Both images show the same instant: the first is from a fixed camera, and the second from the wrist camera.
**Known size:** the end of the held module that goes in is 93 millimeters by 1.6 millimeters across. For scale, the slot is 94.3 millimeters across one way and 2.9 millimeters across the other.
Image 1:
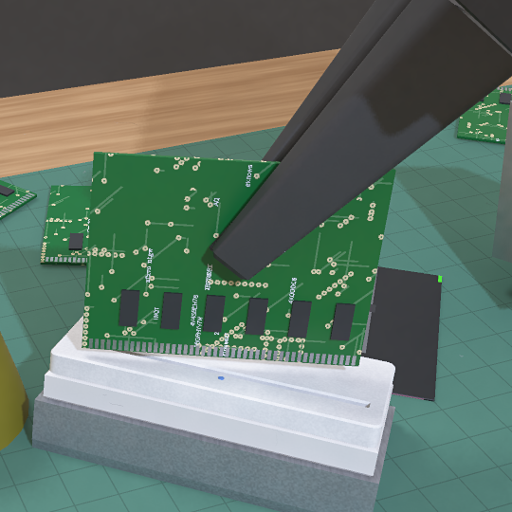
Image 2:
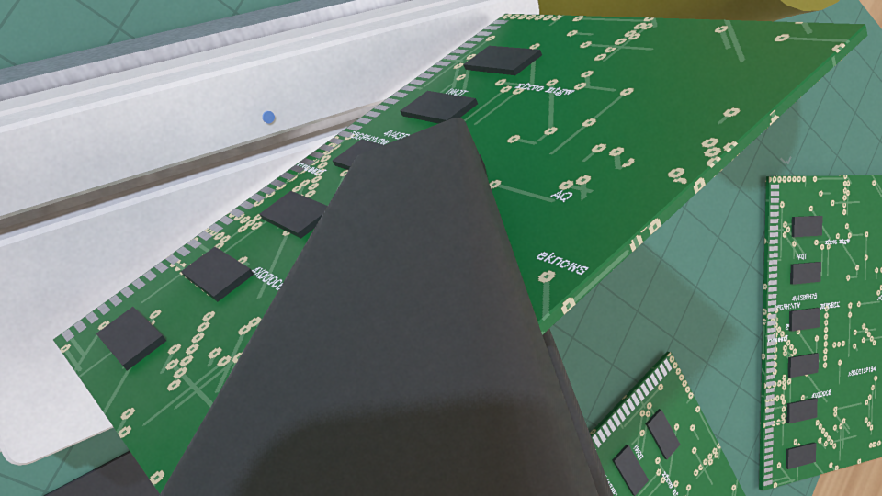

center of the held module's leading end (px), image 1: [218, 356]
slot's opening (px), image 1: [224, 372]
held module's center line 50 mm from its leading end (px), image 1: [236, 217]
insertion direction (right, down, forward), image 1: [-0.06, 0.91, 0.42]
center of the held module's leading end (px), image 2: [305, 162]
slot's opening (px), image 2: [274, 146]
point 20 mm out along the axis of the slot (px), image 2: [331, 170]
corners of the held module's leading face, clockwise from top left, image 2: [66, 328], [495, 20], [498, 27], [73, 336]
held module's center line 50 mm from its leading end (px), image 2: [494, 226]
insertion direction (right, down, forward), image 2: [-0.56, -0.27, 0.78]
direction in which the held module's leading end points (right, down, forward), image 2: [-0.57, -0.23, 0.79]
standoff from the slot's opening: 0.41 cm
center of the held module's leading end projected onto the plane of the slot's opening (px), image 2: [295, 157]
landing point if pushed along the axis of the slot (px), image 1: [217, 367]

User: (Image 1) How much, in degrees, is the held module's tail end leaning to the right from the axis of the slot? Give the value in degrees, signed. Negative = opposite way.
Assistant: -1

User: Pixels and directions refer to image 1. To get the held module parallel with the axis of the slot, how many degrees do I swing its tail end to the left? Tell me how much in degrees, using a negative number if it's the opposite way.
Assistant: -1

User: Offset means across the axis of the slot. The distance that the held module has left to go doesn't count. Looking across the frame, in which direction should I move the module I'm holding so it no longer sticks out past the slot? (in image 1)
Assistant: To the right.

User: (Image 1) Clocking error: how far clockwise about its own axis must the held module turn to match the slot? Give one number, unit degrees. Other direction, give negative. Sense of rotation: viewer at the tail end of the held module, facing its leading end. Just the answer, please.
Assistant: 17

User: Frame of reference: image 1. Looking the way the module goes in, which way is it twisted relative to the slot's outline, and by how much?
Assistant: Counterclockwise, 17°

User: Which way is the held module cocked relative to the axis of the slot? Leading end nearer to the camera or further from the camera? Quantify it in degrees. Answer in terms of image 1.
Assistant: further, 2 deg

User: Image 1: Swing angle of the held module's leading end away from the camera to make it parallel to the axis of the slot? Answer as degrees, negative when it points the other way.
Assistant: -2

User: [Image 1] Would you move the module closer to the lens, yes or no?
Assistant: Yes

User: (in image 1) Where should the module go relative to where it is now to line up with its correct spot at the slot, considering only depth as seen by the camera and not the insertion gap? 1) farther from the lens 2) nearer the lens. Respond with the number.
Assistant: 2

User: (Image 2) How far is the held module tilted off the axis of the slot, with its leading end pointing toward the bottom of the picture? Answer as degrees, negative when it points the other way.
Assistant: 2

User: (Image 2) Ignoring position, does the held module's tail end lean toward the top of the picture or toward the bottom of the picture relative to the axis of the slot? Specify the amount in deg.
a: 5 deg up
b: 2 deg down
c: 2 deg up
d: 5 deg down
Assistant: c

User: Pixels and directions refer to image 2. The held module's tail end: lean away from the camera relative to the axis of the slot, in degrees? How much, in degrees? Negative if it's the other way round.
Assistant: -1

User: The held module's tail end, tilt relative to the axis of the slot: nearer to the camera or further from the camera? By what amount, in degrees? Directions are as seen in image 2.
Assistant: nearer, 1 deg
